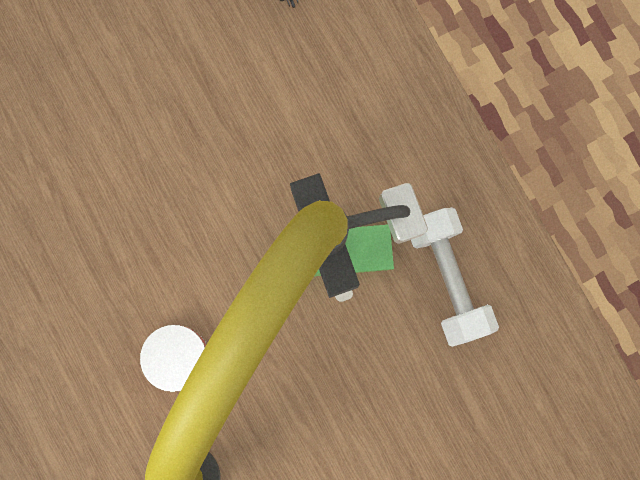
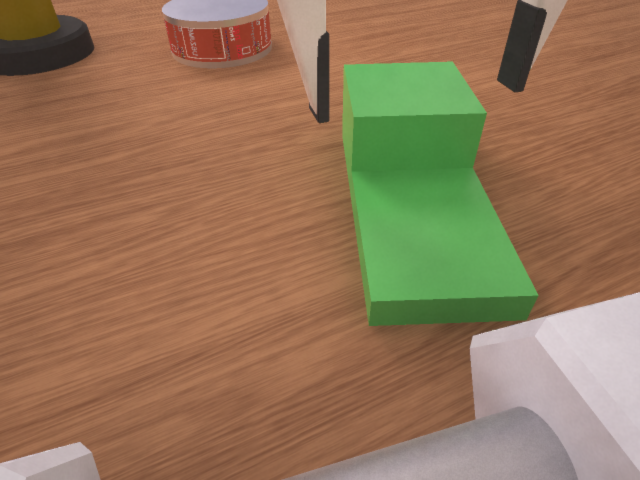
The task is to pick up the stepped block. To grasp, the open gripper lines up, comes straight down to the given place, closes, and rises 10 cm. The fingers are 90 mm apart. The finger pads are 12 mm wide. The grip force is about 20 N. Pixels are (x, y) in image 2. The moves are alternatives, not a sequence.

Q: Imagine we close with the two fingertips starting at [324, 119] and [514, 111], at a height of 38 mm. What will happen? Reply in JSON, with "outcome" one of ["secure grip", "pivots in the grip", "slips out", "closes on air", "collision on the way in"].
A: {"outcome": "secure grip"}

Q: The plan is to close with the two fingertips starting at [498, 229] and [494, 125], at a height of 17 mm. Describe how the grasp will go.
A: The fingers miss it, and close on air.

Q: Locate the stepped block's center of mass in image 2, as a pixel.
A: [409, 155]
